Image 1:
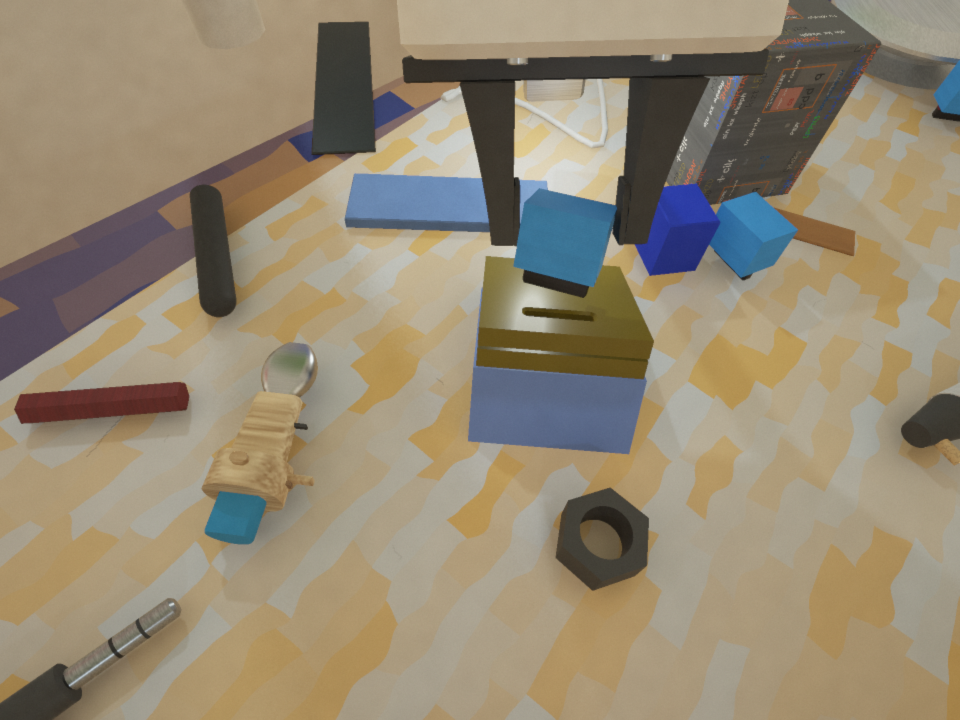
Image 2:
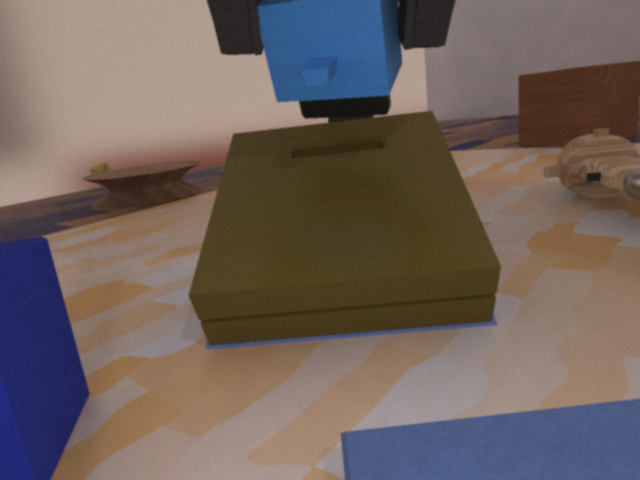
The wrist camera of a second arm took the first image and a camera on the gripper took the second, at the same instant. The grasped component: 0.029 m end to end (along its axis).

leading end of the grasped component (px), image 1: [554, 288]
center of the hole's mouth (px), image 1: [559, 314]
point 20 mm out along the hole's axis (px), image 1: [568, 259]
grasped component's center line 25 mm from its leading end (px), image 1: [570, 216]
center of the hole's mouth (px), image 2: [336, 146]
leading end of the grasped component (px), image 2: [346, 113]
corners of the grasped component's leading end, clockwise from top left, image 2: [308, 112], [389, 108], [387, 114], [304, 118]
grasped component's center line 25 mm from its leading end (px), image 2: [329, 6]
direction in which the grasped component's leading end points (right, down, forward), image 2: [0.18, 0.78, 0.60]
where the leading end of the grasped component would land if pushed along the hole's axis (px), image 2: [349, 146]
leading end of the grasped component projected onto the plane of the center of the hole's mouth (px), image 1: [550, 312]
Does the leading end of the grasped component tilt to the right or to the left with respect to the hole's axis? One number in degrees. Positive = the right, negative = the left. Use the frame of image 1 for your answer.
-4
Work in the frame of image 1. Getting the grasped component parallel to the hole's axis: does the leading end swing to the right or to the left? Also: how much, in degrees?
right, 4 degrees
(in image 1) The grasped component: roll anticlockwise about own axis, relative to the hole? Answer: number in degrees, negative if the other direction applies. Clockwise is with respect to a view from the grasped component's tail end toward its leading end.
-16
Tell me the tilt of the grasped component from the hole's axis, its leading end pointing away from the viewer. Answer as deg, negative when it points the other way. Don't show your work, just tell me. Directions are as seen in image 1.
1
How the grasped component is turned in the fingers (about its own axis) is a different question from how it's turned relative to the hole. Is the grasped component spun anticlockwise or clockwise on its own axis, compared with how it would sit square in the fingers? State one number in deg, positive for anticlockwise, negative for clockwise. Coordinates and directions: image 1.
-17
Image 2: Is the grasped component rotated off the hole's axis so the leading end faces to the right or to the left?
right
